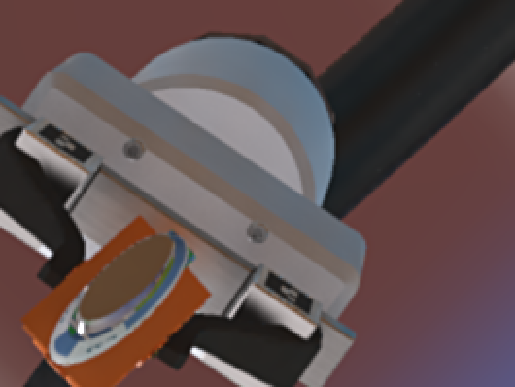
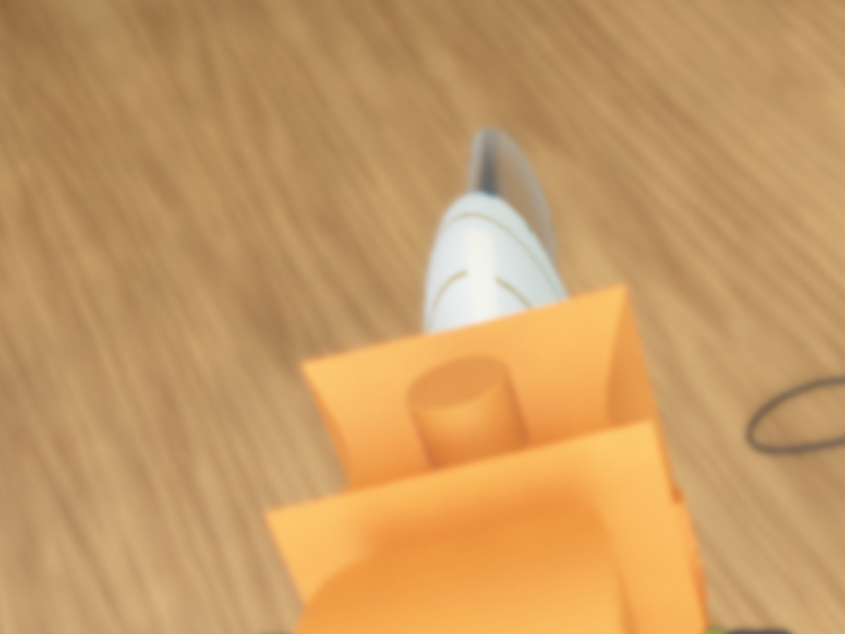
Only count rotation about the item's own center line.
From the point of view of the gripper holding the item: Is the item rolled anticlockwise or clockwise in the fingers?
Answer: anticlockwise
